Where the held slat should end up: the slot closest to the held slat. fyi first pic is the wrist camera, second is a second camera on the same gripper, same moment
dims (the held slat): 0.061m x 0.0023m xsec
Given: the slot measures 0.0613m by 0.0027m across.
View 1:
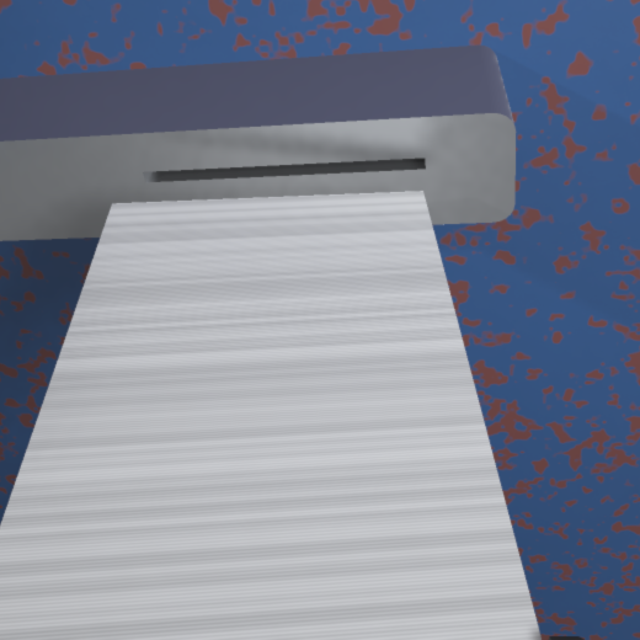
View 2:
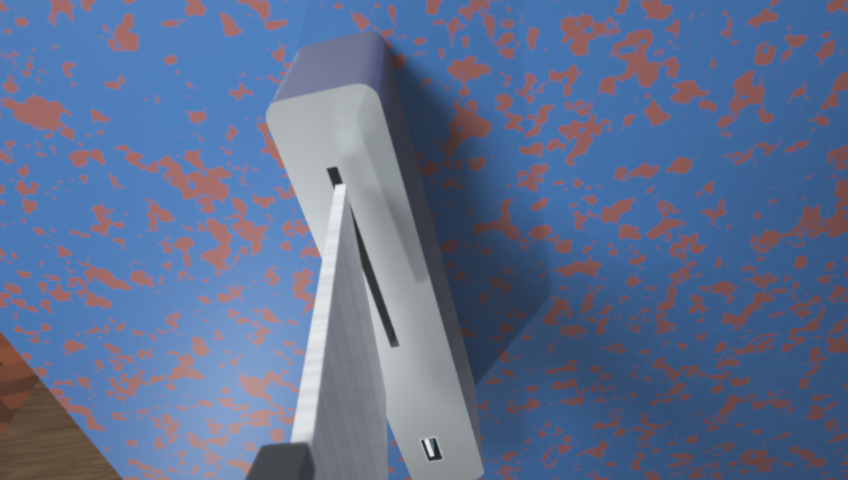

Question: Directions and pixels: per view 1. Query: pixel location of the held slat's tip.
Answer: [269, 201]

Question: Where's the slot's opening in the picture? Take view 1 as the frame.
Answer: [281, 170]

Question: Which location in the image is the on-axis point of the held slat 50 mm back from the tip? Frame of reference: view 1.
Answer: [261, 416]

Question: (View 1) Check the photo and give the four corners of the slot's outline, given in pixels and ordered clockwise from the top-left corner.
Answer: [142, 172], [425, 157], [425, 169], [145, 182]

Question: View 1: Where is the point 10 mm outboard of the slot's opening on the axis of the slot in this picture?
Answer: [272, 195]

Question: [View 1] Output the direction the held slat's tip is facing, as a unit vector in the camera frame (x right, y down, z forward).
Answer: [-0.07, -0.57, 0.82]

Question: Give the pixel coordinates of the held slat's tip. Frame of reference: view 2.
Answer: [363, 298]

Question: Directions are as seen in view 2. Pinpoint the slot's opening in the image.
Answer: [367, 267]

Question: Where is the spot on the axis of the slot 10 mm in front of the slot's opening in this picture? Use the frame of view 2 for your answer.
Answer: [364, 291]

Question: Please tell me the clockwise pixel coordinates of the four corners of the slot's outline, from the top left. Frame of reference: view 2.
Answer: [326, 168], [337, 166], [399, 346], [391, 347]

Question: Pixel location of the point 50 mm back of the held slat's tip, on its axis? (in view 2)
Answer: [357, 454]

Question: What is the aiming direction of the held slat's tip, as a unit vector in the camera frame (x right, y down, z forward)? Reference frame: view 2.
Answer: [-0.08, -0.43, 0.90]

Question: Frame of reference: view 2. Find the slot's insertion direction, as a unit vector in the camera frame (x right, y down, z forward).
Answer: [-0.02, -0.57, 0.82]

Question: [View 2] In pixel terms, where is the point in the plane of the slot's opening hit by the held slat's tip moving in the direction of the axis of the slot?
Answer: [366, 267]

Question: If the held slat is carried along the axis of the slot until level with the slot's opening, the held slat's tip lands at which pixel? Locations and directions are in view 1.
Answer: [280, 170]

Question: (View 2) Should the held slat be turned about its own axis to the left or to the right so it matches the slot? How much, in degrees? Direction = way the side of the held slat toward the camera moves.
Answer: left, 6°

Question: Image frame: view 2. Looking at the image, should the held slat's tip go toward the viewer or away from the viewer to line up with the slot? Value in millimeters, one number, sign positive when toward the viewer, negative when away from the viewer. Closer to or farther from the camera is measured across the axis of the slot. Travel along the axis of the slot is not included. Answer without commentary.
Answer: 0.1

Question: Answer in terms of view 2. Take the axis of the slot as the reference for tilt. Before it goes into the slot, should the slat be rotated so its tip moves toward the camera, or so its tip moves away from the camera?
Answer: It should be rotated so its tip moves toward the camera.

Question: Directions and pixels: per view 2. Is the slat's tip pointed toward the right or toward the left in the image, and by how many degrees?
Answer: Toward the left, 2°

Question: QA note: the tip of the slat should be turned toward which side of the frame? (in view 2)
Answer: Right

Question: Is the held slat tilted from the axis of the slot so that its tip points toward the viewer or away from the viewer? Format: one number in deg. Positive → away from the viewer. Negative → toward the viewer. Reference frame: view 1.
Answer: -1
